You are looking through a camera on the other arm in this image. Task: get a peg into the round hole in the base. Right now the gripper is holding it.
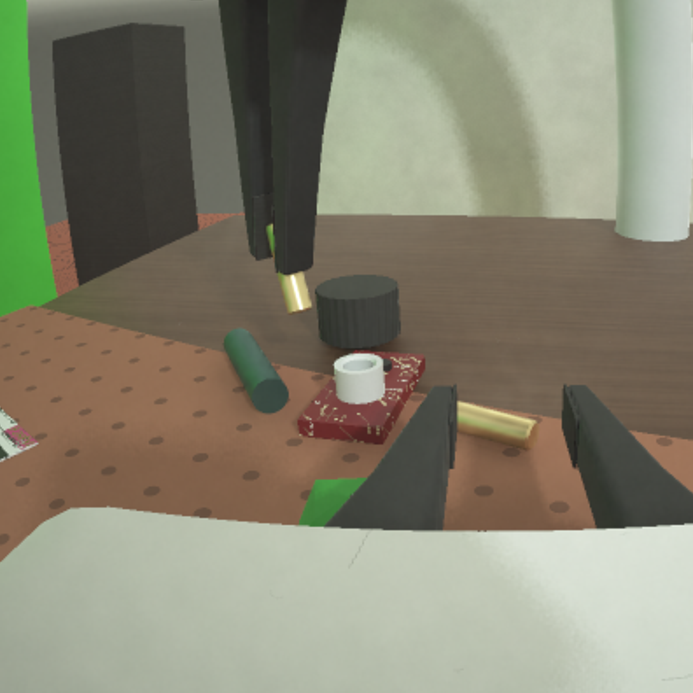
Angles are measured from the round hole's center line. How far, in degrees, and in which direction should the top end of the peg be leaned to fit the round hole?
10.3° to the right
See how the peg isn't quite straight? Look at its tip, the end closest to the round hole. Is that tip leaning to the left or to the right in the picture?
Right
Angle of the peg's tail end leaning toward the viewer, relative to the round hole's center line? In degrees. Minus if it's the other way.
-20.4
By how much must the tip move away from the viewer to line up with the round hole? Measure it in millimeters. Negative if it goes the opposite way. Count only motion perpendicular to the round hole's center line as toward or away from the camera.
-30.2
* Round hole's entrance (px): (358, 363)
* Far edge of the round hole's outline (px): (357, 357)
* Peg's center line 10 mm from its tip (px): (293, 285)
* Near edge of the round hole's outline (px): (359, 369)
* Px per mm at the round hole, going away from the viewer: 1.2
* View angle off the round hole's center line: 66.3 deg
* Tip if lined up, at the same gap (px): (356, 337)
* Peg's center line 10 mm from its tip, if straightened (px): (298, 286)
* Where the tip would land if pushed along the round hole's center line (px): (303, 335)
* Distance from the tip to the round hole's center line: 35.3 mm
